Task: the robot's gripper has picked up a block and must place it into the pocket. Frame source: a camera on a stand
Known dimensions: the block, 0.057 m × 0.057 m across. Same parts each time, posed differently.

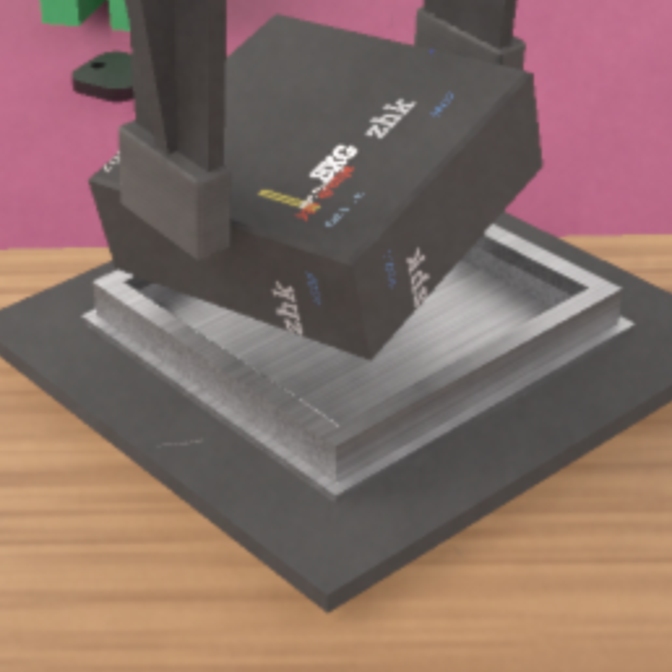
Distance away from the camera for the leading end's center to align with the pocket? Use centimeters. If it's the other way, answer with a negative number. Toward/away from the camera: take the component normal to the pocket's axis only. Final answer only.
-0.2
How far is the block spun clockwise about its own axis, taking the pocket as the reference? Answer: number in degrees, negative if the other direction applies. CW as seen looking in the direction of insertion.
-13
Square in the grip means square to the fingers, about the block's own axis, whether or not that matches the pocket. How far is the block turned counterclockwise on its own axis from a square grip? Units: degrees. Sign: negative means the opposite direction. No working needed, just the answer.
13
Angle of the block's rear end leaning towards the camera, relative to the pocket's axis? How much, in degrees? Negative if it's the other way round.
8
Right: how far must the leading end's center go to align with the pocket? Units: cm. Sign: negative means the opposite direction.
0.4
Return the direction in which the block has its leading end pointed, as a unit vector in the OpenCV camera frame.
[0.19, 0.77, 0.61]

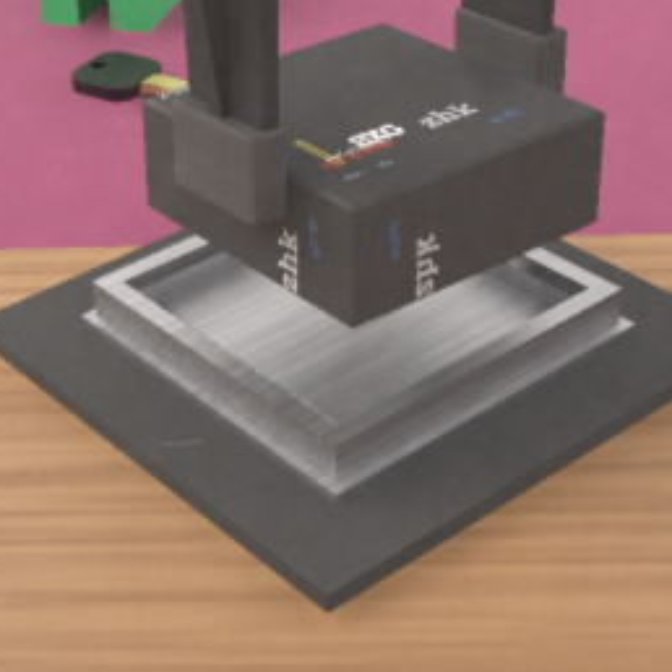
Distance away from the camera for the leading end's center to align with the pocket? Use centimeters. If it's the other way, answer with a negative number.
0.3
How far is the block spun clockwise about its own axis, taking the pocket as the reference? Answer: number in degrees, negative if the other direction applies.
1
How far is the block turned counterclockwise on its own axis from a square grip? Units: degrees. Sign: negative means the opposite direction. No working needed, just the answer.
0
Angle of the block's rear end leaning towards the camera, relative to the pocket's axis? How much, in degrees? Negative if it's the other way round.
-3
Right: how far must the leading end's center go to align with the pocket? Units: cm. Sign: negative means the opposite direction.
-0.3
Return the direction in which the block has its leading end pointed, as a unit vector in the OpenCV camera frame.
[0.03, 0.88, 0.47]

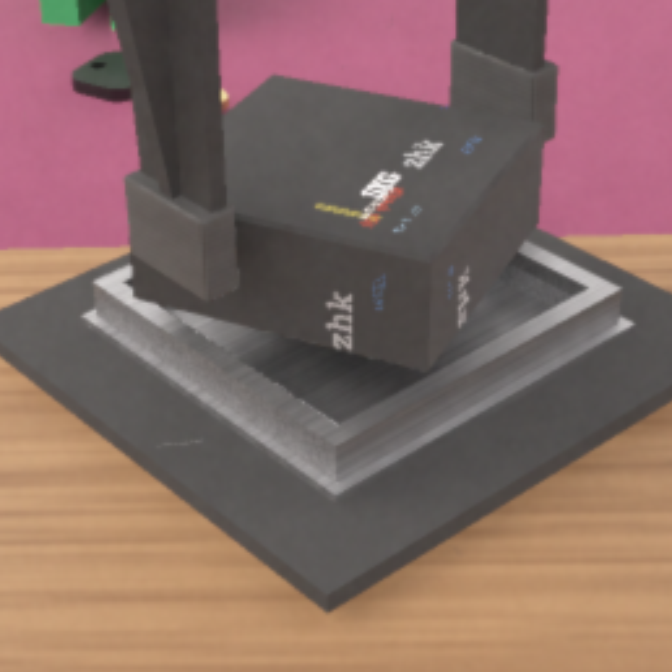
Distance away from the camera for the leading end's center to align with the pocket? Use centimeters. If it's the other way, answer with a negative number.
-0.2
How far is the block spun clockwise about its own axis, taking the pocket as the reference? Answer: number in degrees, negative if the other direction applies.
-24
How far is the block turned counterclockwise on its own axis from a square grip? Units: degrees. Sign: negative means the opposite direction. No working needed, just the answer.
24
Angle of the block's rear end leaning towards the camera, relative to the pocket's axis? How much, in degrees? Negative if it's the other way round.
-2
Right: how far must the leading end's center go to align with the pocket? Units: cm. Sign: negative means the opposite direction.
0.2
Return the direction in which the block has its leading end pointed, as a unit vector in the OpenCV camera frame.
[0.03, 0.87, 0.49]

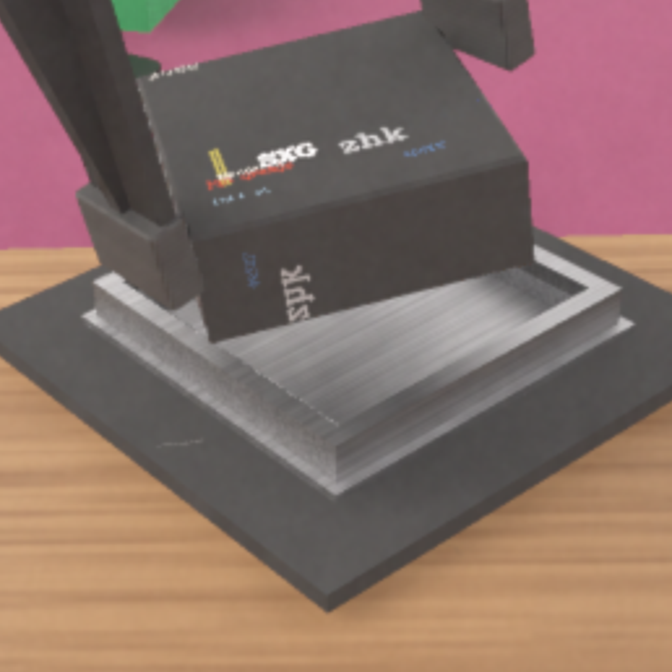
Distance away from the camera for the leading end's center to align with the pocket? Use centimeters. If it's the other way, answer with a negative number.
0.0
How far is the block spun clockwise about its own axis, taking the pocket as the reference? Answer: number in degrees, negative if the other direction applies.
28
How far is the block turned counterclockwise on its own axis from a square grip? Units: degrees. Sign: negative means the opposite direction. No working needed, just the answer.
-28
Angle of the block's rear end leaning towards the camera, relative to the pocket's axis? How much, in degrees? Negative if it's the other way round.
5
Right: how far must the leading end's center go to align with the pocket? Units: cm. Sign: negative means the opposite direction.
0.3
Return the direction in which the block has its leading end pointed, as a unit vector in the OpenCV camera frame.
[0.15, 0.81, 0.57]

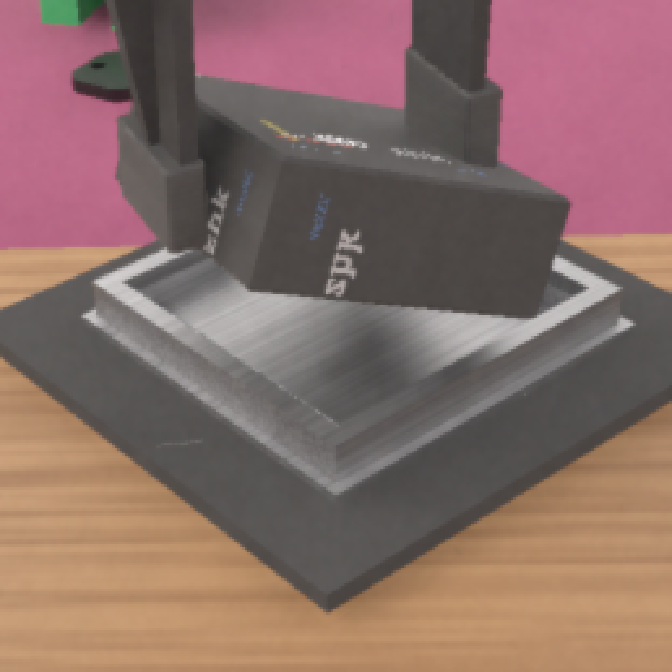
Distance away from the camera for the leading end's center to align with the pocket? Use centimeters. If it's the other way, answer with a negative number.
1.0
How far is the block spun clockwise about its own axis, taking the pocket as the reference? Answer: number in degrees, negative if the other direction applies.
14
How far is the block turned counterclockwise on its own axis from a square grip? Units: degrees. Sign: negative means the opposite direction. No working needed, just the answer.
1
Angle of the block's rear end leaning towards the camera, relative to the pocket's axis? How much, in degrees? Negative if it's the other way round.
-17
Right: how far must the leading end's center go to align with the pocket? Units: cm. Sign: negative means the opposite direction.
0.6
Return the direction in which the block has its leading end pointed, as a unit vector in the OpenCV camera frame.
[-0.25, 0.94, 0.25]

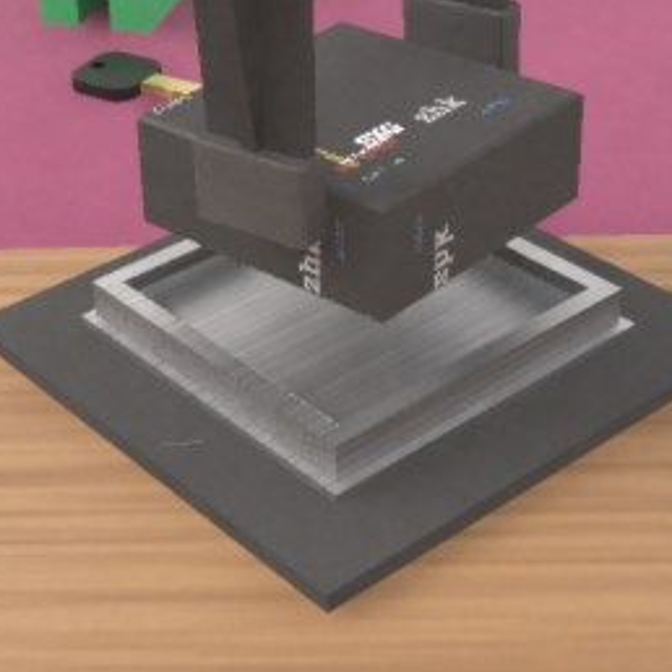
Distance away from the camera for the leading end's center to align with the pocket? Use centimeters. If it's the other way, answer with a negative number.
-0.6
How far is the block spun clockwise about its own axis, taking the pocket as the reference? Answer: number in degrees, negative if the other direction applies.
-8
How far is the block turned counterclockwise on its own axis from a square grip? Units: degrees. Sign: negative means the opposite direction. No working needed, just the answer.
-7
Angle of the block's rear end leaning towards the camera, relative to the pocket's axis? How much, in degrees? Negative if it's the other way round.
-2
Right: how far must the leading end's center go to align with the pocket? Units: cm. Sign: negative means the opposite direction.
-0.2
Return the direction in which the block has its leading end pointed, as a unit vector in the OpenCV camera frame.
[0.04, 0.87, 0.49]

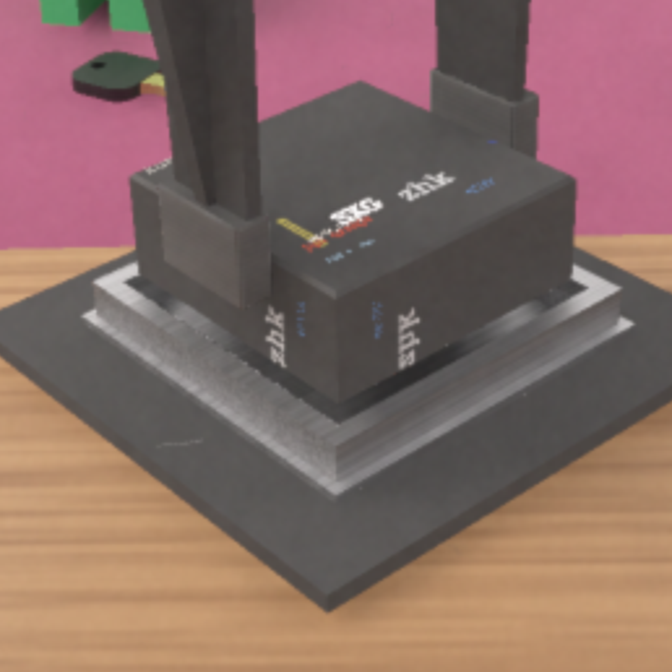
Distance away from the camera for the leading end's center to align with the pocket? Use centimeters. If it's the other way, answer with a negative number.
0.0
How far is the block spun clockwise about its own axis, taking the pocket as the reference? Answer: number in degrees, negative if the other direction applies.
0
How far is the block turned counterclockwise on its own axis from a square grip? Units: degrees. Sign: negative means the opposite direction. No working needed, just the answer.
0
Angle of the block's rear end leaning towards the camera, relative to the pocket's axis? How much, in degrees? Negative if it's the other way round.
0
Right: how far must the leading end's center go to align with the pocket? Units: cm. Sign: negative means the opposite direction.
0.0
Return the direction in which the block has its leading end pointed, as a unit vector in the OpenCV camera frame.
[0.06, 0.86, 0.51]

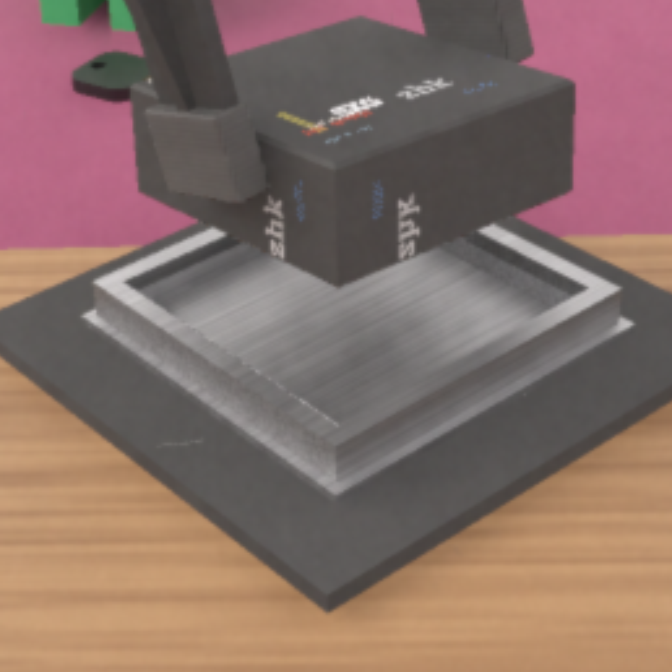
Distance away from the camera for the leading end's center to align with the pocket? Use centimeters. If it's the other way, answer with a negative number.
-0.8
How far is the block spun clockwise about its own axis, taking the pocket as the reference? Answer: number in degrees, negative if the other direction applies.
0
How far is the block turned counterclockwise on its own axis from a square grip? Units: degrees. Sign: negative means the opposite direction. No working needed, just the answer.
0
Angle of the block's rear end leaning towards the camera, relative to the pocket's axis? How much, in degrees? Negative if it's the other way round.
-6
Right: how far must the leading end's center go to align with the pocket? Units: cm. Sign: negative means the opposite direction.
0.0
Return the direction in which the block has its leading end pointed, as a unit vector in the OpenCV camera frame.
[0.05, 0.91, 0.42]
